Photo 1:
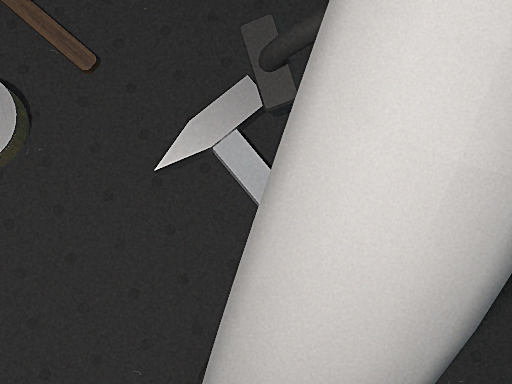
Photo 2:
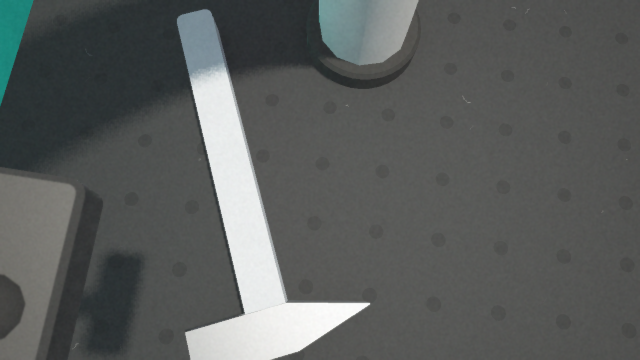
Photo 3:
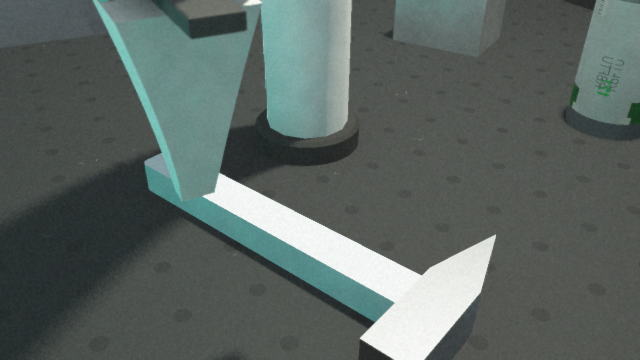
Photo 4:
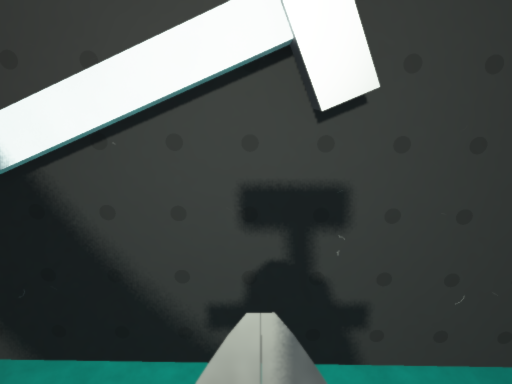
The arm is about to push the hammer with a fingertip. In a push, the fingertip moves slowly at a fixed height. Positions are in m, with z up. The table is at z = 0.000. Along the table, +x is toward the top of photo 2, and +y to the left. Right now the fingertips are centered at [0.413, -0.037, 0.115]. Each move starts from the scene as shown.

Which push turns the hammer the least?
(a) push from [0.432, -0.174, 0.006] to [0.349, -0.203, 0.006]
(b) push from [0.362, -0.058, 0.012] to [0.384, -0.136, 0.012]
(b)

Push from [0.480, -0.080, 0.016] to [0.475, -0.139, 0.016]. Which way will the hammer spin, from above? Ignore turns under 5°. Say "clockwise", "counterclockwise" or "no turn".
clockwise

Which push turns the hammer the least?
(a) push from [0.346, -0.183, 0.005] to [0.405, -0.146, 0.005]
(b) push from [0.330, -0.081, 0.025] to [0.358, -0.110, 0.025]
(b)

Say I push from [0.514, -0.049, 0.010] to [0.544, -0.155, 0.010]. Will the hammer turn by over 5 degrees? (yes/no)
yes

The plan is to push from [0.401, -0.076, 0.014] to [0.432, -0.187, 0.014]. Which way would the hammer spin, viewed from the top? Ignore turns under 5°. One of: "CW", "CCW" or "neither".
CW

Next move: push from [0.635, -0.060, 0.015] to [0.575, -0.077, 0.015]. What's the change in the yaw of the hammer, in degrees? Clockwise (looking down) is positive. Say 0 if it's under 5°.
0

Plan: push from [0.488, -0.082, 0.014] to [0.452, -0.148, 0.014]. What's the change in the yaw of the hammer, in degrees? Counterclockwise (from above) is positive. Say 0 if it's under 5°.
-28

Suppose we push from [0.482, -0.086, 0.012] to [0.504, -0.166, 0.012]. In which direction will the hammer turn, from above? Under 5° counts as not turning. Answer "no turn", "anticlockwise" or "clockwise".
clockwise
